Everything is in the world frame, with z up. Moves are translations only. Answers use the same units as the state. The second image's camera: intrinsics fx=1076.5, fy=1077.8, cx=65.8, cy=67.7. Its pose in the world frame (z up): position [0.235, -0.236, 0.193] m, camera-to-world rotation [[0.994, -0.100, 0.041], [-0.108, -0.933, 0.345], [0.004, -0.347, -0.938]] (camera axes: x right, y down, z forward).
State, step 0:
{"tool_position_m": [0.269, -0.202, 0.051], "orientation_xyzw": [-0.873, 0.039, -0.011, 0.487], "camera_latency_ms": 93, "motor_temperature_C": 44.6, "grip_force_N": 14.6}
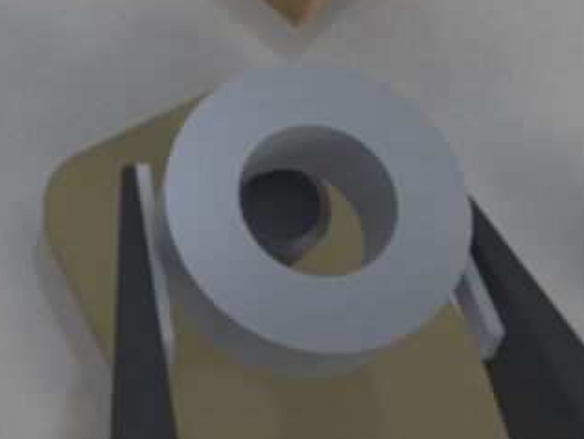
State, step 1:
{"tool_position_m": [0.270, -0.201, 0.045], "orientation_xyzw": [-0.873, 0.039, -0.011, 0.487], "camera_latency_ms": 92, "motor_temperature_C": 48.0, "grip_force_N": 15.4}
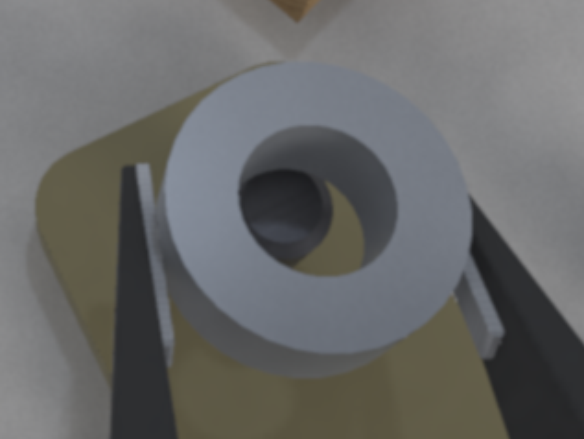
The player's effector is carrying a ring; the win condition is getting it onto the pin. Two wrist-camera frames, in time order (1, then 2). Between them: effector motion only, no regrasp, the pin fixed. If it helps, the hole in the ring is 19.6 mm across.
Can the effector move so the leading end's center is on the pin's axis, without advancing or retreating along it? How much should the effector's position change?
[0.001, 0.006, 0.000]
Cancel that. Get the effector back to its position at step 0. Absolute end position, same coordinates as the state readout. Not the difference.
[0.269, -0.202, 0.051]
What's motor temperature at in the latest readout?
48.0 C
